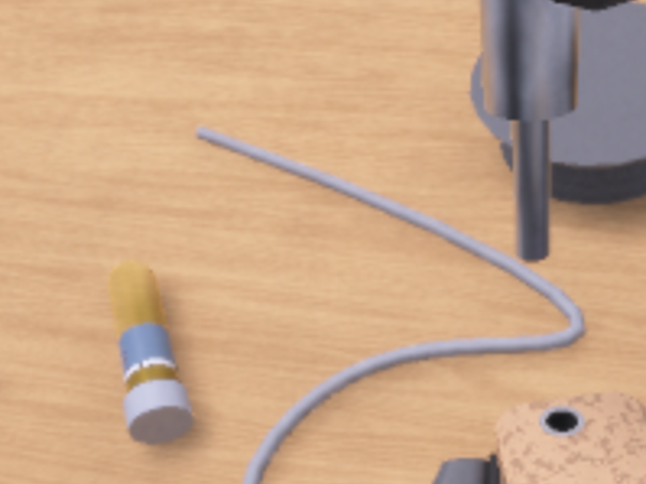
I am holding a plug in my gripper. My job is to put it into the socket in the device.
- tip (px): (532, 256)
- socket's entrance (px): (562, 421)
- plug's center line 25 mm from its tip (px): (529, 34)
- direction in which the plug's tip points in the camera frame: [0.03, 0.85, 0.53]
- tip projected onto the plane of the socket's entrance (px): (537, 426)
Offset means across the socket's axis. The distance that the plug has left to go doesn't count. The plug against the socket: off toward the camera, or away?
toward the camera
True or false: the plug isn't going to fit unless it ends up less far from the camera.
False
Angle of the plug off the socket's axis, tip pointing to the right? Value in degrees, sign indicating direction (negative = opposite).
-1
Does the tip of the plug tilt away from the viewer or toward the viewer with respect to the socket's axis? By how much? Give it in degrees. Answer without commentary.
0 degrees
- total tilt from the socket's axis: 1 degree
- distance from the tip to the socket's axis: 0.3 cm
